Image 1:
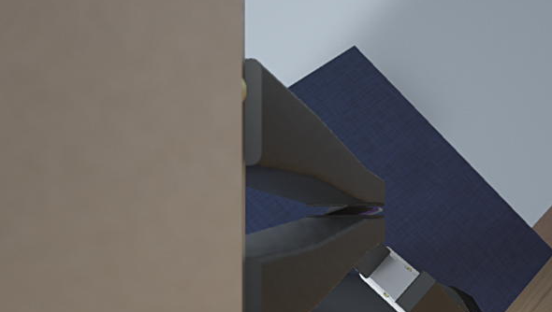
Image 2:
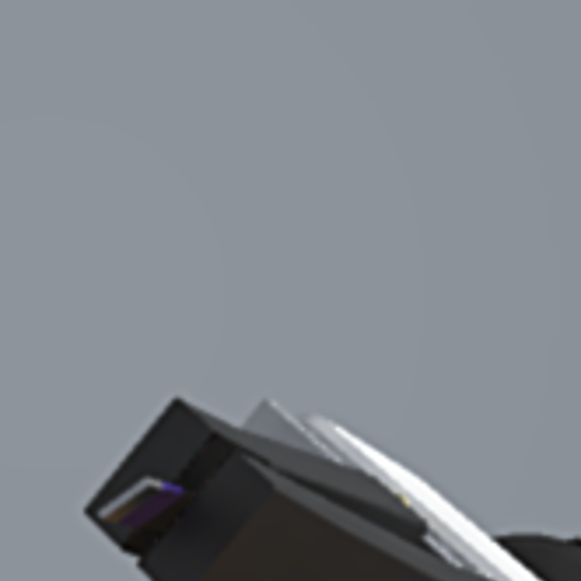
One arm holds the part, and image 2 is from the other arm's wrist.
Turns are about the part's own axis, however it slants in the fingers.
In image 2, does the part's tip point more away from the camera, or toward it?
toward

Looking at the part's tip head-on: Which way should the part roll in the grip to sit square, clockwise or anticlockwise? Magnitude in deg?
18 deg anticlockwise
